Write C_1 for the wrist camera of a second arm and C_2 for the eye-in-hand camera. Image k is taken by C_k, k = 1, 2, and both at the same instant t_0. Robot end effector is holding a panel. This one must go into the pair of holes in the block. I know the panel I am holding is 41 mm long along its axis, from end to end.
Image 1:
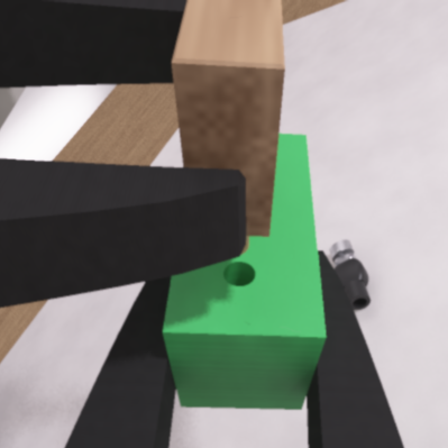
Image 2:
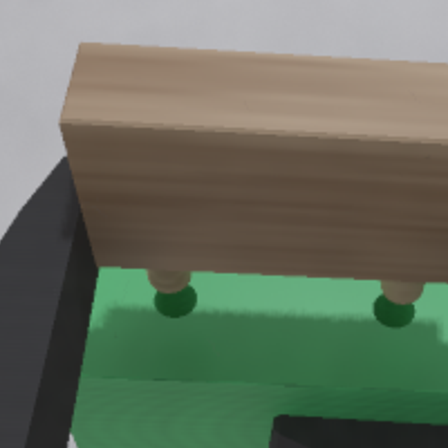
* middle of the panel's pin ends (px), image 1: x=235, y=187
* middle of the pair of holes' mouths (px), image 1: x=241, y=216
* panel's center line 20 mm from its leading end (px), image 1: x=236, y=107
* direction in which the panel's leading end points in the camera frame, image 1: [-0.06, 0.59, 0.81]
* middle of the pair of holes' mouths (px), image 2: x=285, y=304
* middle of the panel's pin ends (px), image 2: x=286, y=282
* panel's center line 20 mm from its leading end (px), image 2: x=290, y=203
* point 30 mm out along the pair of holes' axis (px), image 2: x=290, y=189
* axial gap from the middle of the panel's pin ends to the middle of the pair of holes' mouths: 9.0 mm
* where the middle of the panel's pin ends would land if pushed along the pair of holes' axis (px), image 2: x=284, y=312
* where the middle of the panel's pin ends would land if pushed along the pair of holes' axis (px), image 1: x=235, y=216

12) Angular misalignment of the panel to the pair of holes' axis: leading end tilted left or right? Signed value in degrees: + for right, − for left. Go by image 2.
0

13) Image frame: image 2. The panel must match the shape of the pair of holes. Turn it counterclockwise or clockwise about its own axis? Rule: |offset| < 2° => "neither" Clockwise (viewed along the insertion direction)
neither

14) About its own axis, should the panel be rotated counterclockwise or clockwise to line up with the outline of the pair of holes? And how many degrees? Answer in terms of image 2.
0°

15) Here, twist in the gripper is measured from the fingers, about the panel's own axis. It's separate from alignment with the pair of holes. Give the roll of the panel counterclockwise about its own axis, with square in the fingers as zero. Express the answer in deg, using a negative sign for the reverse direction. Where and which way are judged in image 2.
0

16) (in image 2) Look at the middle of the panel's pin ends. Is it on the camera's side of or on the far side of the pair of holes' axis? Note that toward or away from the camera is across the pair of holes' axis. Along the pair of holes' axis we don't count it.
camera's side

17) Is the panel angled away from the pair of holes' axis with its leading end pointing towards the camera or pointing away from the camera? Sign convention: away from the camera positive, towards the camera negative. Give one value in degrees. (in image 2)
0
